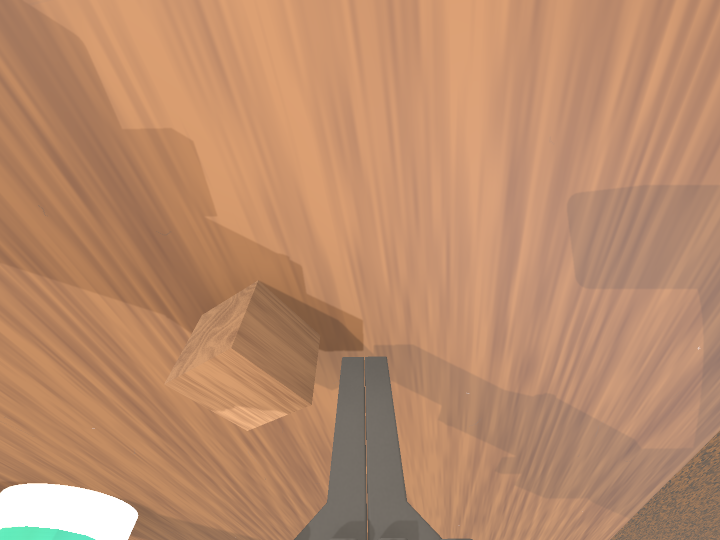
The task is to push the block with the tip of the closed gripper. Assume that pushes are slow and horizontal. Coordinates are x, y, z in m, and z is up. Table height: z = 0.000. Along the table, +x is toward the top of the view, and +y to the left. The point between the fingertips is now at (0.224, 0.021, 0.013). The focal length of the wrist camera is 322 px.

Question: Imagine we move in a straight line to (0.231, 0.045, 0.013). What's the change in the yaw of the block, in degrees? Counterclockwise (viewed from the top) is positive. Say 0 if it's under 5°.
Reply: 0

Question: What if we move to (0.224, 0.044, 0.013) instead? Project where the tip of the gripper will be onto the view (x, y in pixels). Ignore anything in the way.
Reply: (304, 371)

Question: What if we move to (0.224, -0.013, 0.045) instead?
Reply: (480, 462)

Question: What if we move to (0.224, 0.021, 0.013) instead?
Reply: (364, 371)

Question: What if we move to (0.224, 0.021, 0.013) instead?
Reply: (364, 371)

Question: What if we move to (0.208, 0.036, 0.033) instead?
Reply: (324, 447)
